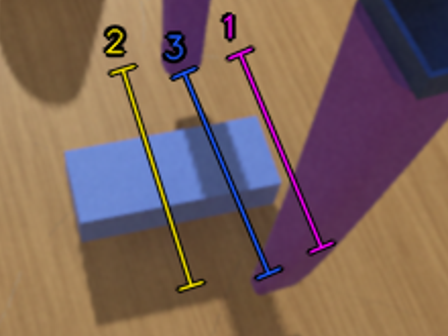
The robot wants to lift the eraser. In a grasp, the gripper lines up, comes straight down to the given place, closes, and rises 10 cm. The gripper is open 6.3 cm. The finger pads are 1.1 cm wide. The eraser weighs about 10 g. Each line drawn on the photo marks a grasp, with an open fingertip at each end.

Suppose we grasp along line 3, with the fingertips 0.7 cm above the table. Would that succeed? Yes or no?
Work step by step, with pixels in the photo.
Open fingertips: [184, 73] and [268, 273]
Way in: clear.
The fingers overlap it by 0.4 cm from their tips.
Width at the pads: 2.1 cm
Once gripped, the pads press on it head-on.
Weight: about 10 g
Center of mass: [170, 177], 1.4 cm horizontally from the middle of where it's gripped
The pads can hold that.
Answer: Yes
